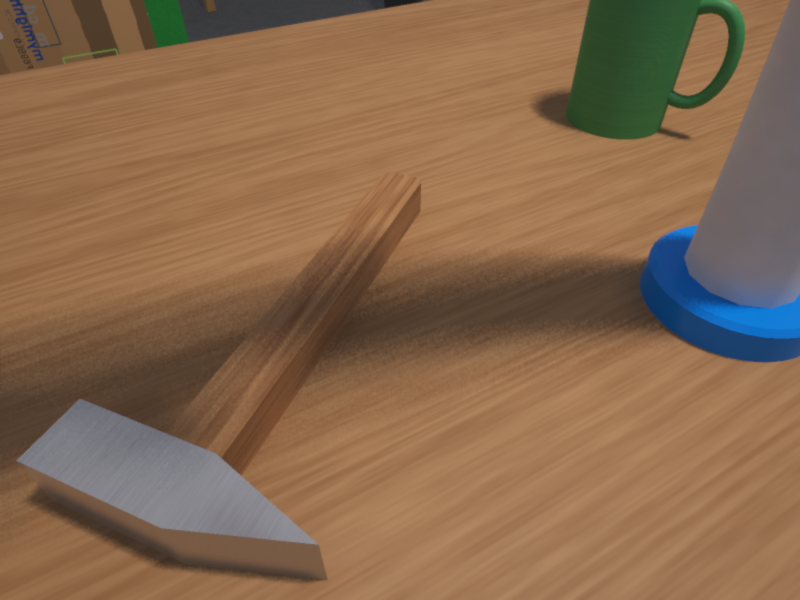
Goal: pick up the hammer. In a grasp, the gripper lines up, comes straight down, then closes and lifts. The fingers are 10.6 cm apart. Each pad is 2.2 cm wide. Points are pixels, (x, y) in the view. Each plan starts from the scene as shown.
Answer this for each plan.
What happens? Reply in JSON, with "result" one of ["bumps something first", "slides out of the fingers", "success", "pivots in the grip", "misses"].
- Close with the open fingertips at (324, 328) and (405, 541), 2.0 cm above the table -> {"result": "bumps something first"}
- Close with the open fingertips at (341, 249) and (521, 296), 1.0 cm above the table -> {"result": "bumps something first"}
